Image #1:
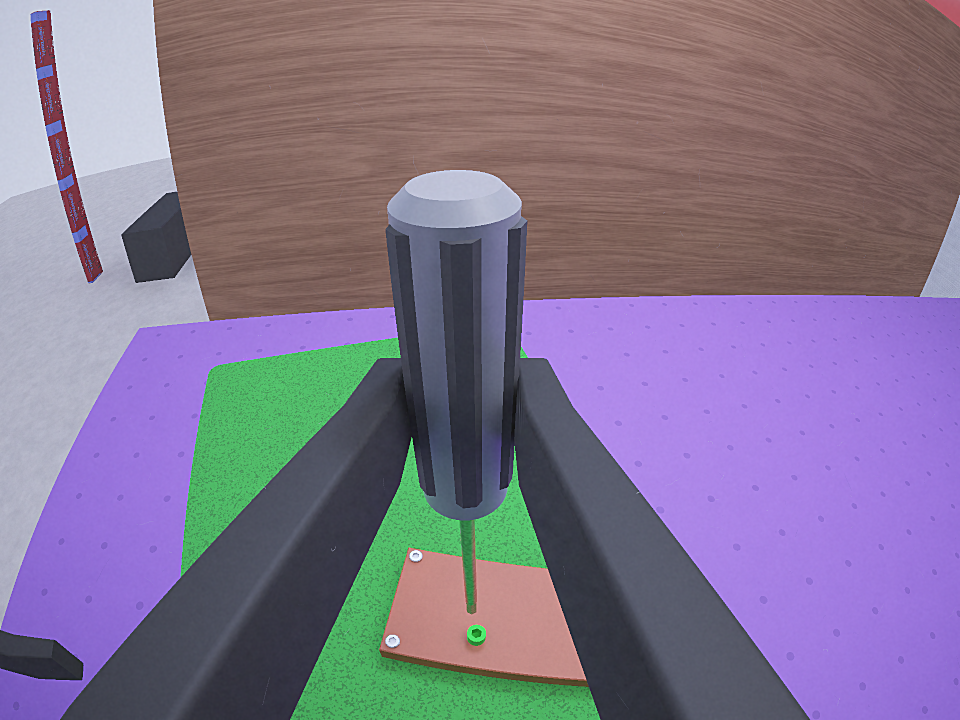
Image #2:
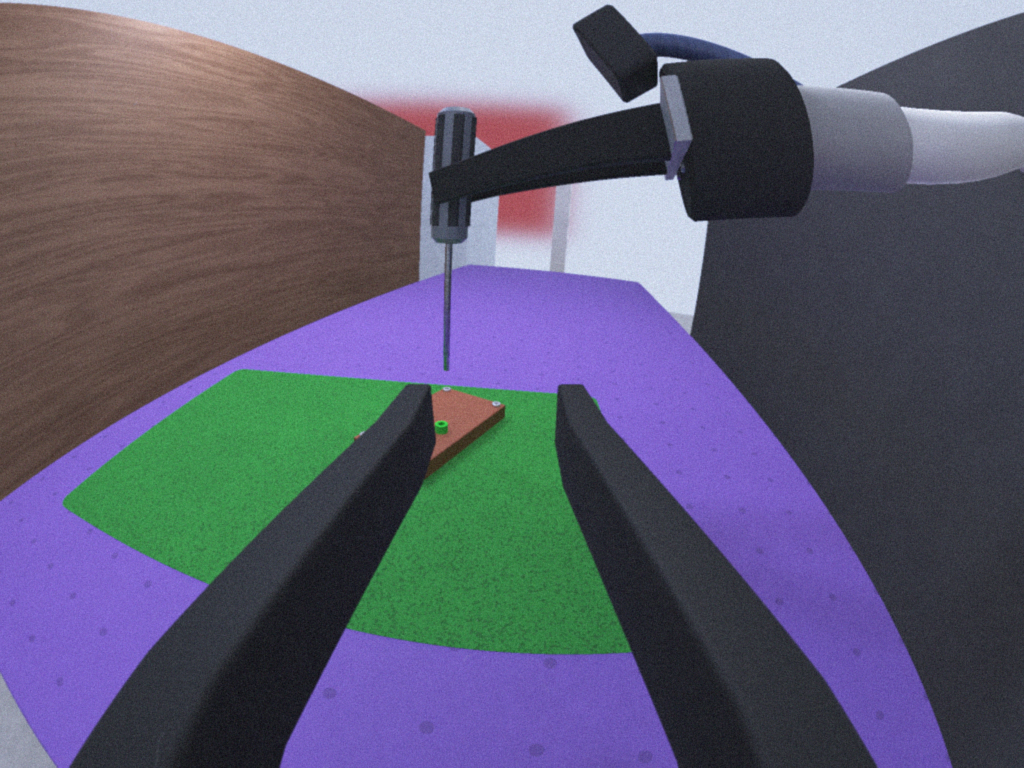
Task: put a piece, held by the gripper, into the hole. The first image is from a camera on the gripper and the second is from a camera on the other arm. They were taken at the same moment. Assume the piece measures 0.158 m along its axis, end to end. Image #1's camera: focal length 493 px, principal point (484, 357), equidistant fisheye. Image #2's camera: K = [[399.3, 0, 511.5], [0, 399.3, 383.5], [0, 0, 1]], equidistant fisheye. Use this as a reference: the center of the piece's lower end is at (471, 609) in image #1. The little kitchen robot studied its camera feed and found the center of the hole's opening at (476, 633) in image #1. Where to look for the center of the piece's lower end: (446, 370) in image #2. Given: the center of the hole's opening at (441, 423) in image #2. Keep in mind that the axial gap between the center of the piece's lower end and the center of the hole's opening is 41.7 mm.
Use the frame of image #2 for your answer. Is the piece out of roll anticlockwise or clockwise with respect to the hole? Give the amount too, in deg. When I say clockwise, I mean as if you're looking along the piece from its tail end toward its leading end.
Can't tell exactly from this view: probably between 3° anticlockwise and 30° anticlockwise. A closer look or another angle would help.
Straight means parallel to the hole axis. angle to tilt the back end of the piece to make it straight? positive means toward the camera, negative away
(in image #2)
-3°
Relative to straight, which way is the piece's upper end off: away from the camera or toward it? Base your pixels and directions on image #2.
Its upper end is off toward the camera.
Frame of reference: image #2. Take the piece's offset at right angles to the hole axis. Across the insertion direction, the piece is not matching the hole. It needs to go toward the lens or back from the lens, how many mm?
Back from the lens, 6 mm.
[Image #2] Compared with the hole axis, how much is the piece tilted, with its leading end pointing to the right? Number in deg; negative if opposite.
0
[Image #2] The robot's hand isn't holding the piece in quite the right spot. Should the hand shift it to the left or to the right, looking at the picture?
It should shift it to the left.
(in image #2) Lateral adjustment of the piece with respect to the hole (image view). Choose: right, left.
Left
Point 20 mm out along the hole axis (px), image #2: (441, 397)
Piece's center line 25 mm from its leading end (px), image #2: (446, 332)
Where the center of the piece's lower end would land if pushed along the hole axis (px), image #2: (446, 427)
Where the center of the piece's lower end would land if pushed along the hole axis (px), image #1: (469, 644)
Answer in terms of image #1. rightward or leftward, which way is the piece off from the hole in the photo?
leftward
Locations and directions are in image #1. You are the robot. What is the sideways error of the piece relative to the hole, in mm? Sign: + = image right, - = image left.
-3 mm
